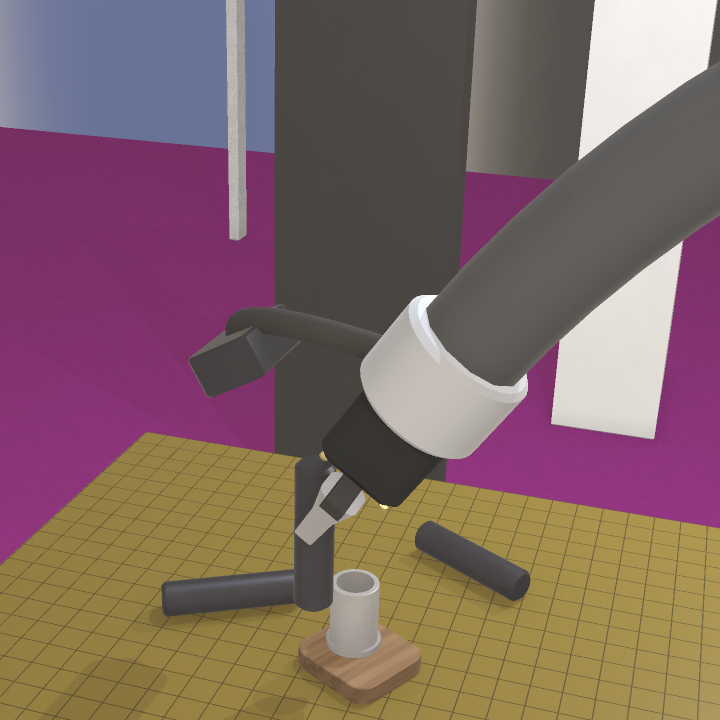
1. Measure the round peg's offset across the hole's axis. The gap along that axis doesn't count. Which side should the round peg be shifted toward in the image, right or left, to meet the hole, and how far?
Right, 23 mm
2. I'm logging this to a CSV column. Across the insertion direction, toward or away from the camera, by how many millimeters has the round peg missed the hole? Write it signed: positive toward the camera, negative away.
30
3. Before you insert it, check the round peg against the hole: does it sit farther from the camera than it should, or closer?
Closer
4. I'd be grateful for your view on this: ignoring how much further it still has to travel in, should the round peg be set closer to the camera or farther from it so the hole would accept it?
farther
